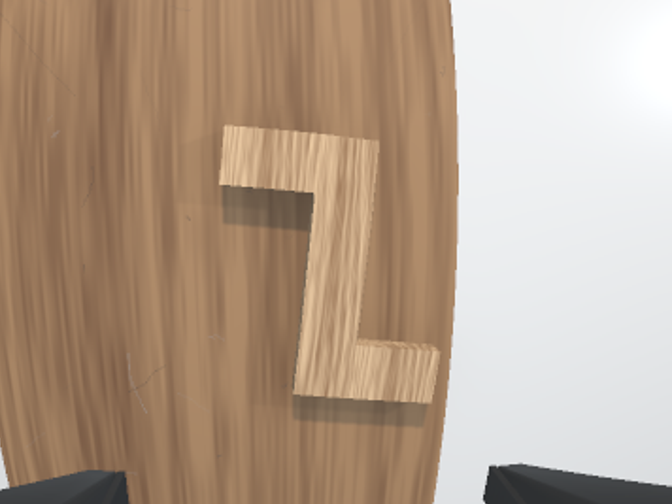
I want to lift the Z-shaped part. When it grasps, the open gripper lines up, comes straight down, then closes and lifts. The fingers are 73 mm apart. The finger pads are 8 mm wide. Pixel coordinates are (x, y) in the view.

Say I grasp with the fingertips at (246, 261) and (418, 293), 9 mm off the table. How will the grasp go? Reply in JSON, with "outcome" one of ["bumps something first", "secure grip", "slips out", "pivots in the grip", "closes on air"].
{"outcome": "secure grip"}
